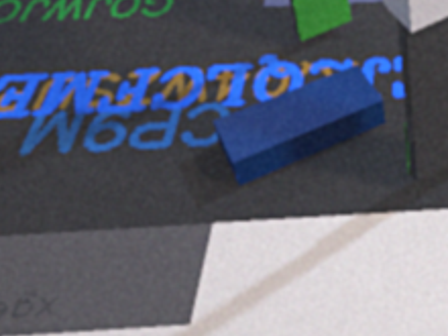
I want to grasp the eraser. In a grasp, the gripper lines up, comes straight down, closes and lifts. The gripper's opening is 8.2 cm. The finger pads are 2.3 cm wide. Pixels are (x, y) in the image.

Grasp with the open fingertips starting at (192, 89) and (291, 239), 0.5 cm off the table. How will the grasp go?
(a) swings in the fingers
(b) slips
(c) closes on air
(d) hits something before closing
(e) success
e
